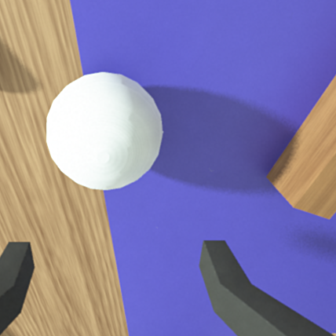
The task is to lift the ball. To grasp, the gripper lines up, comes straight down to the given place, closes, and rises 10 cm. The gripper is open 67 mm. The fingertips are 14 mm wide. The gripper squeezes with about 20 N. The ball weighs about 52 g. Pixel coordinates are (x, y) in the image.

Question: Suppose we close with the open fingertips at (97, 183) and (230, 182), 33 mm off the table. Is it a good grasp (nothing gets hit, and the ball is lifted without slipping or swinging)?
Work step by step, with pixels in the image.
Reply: Way in: a finger hits the ball at (94, 186).
Answer: No.
